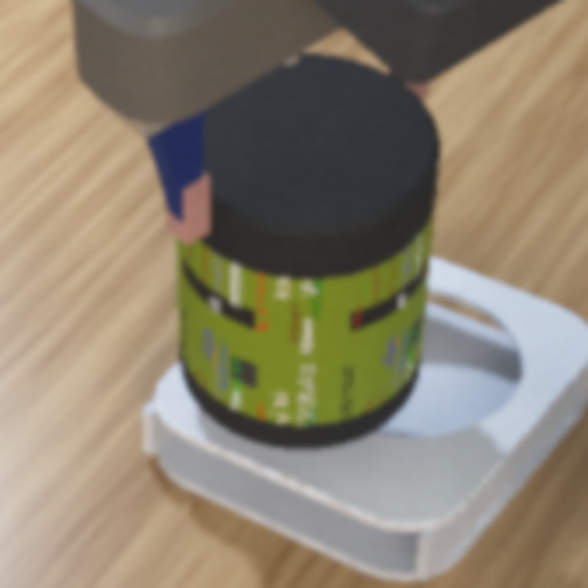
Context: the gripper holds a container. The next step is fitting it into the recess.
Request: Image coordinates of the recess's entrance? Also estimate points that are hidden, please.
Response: [402, 357]

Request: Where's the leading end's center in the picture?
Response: [299, 360]

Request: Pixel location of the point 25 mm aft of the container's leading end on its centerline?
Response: [301, 297]

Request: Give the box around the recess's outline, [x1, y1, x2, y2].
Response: [282, 284, 523, 436]

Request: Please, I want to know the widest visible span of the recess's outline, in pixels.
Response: 241

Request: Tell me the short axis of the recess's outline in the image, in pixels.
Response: 151

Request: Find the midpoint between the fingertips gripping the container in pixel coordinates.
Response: [300, 160]

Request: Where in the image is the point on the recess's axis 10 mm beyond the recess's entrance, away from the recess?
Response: [404, 328]

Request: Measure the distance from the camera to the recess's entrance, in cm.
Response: 60.6 cm

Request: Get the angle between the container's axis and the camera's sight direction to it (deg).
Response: 41

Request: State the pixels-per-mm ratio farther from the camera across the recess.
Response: 2.3

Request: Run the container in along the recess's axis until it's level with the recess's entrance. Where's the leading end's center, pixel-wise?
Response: [299, 381]

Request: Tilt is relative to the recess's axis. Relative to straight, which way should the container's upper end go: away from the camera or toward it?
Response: Its upper end should go away from the camera.

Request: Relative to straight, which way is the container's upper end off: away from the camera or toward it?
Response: Its upper end is off toward the camera.

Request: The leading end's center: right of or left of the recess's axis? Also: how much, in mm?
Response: 28.0 mm left

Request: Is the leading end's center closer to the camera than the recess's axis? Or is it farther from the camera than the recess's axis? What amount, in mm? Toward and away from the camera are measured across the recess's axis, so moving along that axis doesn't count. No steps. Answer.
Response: 12.8 mm closer

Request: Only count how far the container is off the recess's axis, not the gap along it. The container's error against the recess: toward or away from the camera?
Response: Toward
